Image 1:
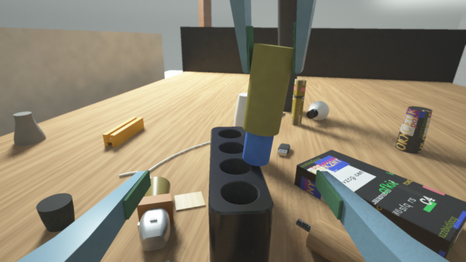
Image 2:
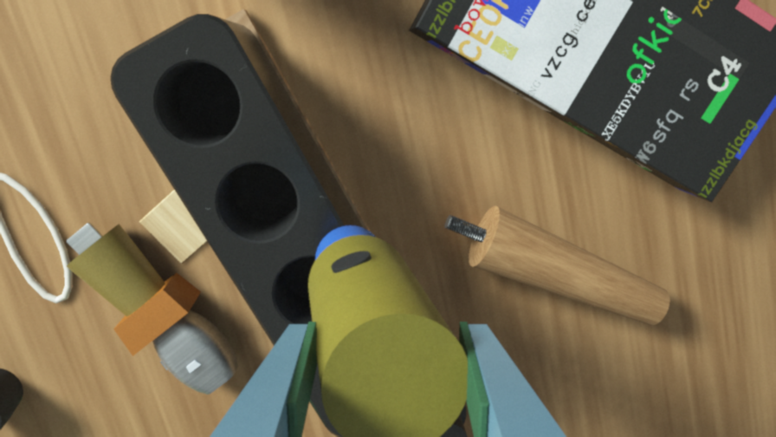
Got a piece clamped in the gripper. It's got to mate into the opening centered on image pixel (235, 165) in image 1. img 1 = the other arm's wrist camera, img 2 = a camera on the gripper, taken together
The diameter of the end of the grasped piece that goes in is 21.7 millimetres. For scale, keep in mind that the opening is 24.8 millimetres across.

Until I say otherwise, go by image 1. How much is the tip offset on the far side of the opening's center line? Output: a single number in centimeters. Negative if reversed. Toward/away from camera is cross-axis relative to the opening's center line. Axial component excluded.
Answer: +0.8
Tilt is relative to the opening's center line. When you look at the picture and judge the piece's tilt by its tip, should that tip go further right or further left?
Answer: The tip should go further right.
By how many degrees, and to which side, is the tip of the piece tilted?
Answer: 6° to the left
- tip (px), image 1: [255, 159]
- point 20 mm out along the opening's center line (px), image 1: [236, 142]
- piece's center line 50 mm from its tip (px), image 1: [265, 99]
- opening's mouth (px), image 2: [312, 293]
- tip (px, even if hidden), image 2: [349, 258]
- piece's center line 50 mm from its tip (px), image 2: [370, 313]
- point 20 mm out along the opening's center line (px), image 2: [308, 317]
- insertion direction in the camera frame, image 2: [-0.06, -0.24, 0.97]
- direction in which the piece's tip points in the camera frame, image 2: [-0.16, -0.21, 0.96]
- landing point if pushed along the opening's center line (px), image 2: [349, 256]
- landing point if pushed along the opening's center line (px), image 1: [255, 162]
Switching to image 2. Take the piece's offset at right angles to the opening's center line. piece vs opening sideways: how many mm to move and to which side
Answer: 11 mm, left
